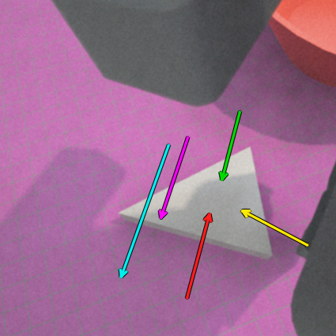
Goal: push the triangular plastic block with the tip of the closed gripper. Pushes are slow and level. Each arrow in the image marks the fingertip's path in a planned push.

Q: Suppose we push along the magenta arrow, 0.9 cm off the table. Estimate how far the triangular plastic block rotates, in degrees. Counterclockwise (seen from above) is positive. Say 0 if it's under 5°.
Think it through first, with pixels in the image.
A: The push goes from (187, 137) to (161, 217).
In the image, it goes mostly down.
The center of mass is at (213, 206).
The push's line passes left of the center of mass.
Pushing down, left of the center of mass, turns it counterclockwise.
Answer: 25
